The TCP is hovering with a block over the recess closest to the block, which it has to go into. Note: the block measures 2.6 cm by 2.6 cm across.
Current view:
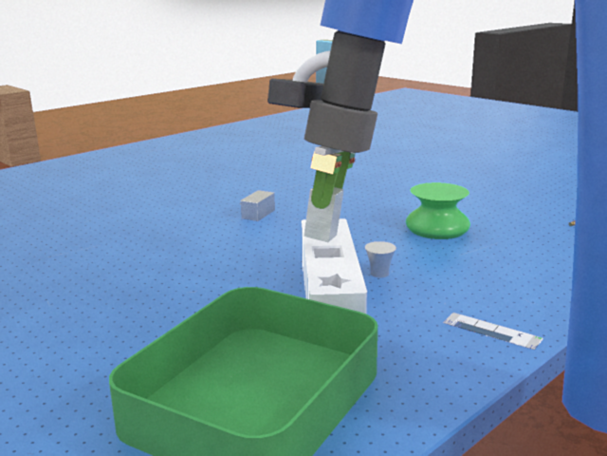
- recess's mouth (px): (327, 251)
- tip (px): (320, 236)
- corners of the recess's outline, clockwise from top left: (313, 246), (339, 246), (342, 256), (314, 257)
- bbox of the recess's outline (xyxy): [313, 246, 342, 257]
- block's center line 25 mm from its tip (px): (323, 212)
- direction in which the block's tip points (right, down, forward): [-0.13, 0.94, 0.32]
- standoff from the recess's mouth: 17 mm
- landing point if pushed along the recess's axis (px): (320, 251)
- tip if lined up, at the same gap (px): (327, 235)
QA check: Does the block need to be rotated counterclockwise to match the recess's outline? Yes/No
Yes
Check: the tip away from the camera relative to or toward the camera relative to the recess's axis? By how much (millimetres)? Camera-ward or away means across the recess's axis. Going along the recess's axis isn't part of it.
Can't tell exactly from this view: somewhere between 9 mm toward and 2 mm away. I'd look again from closer, or from another side.
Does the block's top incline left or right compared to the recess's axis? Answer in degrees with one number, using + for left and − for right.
-8
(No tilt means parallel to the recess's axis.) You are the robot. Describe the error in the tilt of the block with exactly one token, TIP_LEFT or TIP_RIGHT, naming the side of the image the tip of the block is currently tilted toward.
TIP_LEFT
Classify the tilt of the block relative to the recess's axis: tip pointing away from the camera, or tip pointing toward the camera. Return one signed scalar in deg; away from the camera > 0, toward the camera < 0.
-2
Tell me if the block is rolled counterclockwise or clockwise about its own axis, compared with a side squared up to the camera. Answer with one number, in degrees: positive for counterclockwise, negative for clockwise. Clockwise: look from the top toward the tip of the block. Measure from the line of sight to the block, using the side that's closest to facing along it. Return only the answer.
-17
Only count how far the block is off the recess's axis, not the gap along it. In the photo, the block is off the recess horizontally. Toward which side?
The left side
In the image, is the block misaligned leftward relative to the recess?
Yes
